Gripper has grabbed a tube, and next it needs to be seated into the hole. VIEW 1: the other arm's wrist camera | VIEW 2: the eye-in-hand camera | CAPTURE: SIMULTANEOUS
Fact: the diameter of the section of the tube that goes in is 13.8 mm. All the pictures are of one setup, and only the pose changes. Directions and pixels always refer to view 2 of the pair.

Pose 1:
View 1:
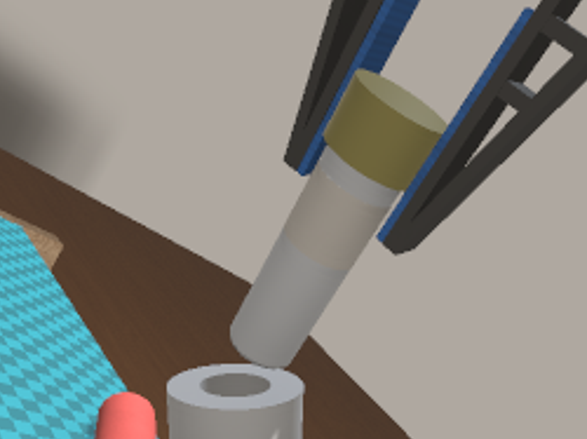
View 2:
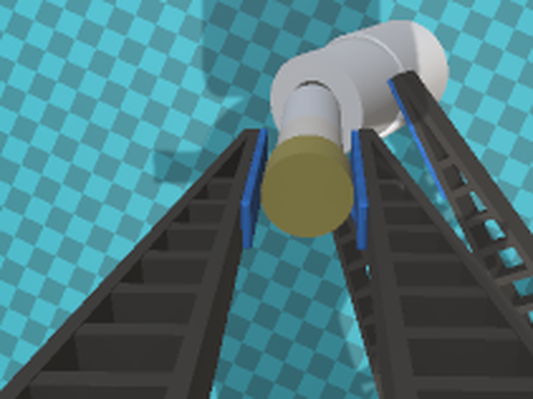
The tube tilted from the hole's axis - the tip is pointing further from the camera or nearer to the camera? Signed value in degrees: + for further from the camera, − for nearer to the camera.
28
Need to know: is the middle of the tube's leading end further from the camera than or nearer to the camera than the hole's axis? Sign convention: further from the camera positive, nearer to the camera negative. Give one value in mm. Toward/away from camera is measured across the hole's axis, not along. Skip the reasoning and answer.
-5

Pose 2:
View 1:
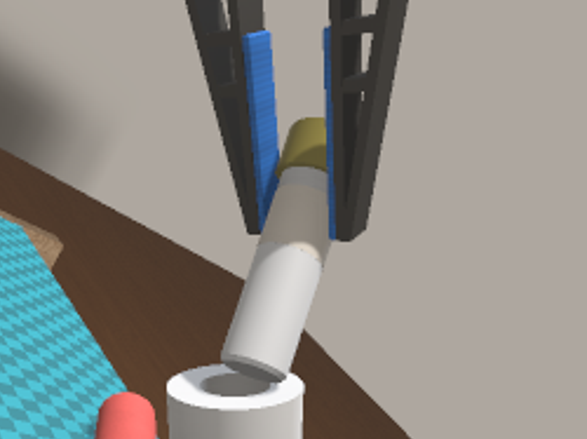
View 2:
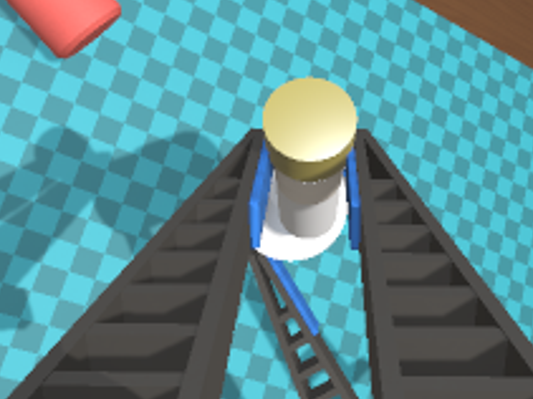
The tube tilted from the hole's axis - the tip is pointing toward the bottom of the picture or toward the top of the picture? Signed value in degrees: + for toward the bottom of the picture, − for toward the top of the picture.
34
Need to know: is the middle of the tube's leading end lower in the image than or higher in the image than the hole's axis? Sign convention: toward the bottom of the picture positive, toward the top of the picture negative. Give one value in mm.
1

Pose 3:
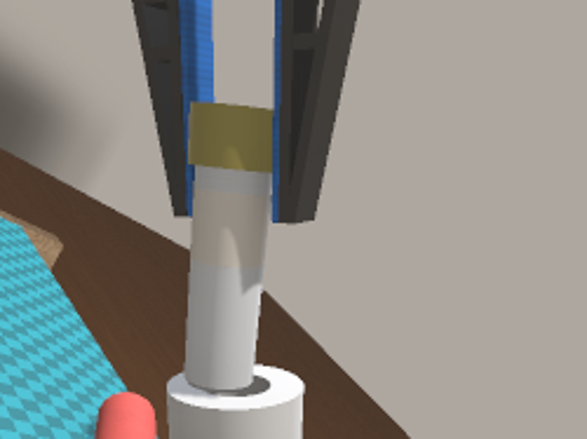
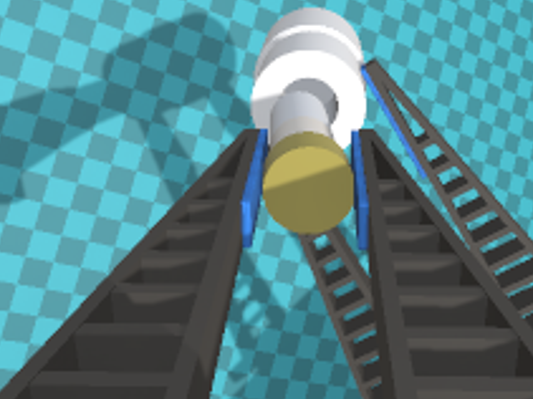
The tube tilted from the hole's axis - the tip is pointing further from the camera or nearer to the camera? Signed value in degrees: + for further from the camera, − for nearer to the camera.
4
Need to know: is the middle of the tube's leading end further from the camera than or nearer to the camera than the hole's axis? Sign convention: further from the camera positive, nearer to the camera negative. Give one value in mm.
3

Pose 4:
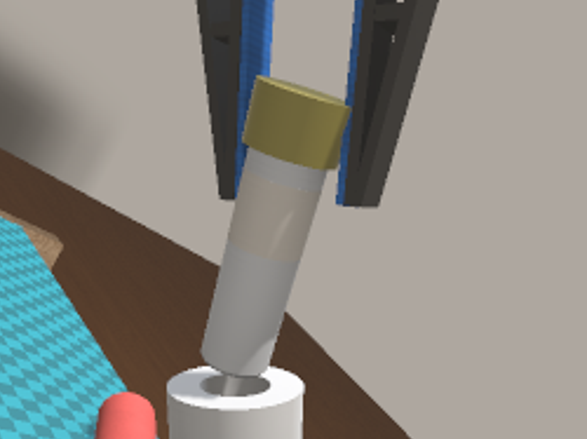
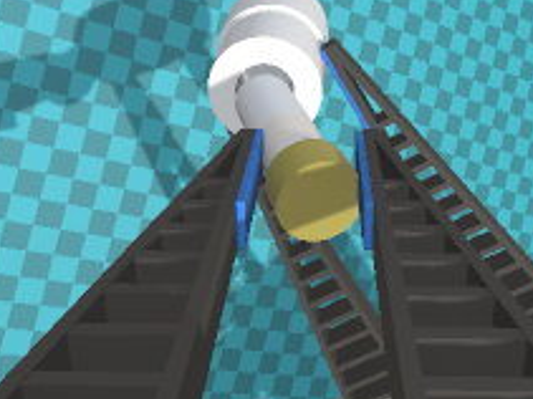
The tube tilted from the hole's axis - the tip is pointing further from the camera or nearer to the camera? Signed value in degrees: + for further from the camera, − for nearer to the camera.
4
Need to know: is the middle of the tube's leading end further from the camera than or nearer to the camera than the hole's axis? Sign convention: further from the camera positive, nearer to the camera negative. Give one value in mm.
0
